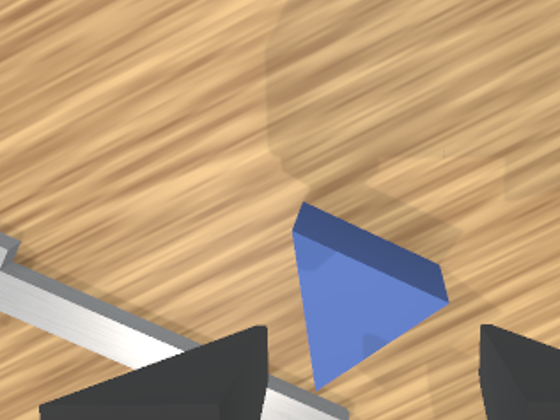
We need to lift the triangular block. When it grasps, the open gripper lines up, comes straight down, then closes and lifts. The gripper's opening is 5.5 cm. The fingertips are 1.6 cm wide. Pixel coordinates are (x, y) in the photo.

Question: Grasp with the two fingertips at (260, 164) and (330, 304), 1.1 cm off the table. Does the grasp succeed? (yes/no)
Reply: no
